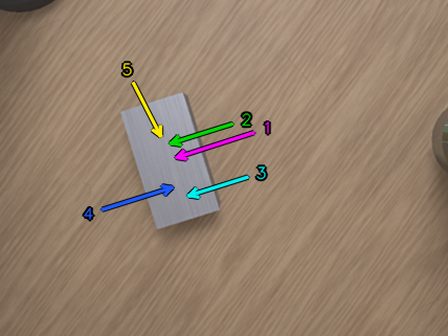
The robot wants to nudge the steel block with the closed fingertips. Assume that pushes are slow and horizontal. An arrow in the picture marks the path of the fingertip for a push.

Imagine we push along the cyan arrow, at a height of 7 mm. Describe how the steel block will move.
It slides, and turns clockwise by about 35° (seen from above).
